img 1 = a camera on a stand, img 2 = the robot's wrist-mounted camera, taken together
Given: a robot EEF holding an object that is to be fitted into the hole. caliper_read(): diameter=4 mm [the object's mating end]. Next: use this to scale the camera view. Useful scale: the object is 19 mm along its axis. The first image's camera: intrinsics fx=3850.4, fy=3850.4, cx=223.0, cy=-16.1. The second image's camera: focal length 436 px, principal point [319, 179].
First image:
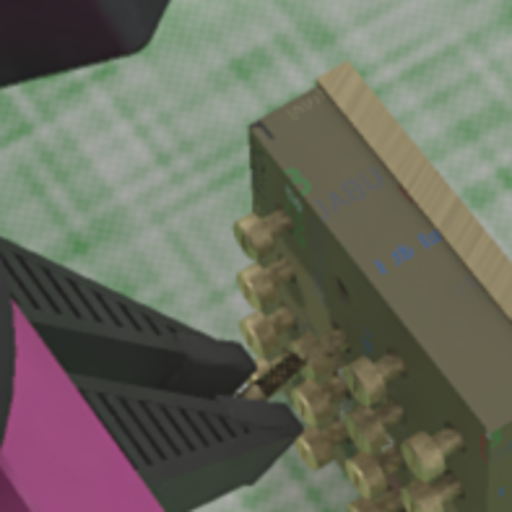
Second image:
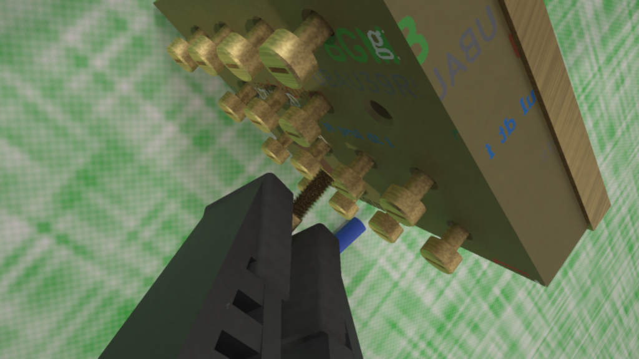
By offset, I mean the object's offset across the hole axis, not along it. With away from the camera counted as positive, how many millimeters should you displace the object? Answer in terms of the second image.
-7.3 mm
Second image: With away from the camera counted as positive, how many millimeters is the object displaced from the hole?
7.3 mm
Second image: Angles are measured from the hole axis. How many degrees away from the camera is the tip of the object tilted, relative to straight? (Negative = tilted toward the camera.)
-10°
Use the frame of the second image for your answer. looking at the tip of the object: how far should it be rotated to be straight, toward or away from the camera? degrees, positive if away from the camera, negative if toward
+10°
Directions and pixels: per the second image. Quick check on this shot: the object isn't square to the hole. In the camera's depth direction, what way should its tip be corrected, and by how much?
Away from the camera, 10°
